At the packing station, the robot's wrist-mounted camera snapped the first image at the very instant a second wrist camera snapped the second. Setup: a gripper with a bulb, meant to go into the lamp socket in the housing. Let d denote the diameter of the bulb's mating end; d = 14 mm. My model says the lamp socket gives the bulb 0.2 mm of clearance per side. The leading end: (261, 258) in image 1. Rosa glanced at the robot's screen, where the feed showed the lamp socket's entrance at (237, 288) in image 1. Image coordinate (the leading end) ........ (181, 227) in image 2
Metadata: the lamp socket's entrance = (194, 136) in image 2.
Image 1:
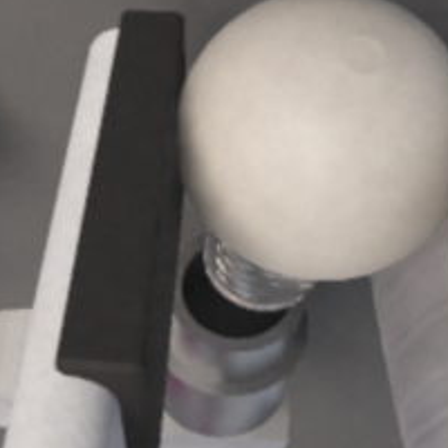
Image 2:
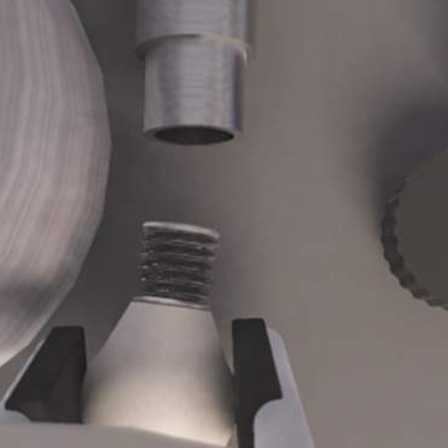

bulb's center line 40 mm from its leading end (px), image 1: (351, 80)
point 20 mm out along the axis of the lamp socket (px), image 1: (249, 226)
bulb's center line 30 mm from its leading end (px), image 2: (159, 399)
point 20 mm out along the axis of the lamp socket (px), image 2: (191, 247)
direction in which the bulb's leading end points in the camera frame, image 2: [0.13, -0.99, 0.07]
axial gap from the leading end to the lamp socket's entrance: 16.8 mm
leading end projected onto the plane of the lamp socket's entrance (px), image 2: (183, 132)
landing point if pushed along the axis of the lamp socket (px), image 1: (250, 306)
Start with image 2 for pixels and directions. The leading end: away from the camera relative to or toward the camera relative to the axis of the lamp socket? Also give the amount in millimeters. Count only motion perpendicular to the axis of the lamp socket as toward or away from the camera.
toward, 2.6 mm
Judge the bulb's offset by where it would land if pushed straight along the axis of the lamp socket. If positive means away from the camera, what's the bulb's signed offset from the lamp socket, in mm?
-2.6 mm
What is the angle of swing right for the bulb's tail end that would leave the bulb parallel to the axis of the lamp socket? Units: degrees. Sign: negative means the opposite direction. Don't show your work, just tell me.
6.0
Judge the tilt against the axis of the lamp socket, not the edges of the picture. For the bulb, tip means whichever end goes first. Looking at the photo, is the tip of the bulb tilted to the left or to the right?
To the right.
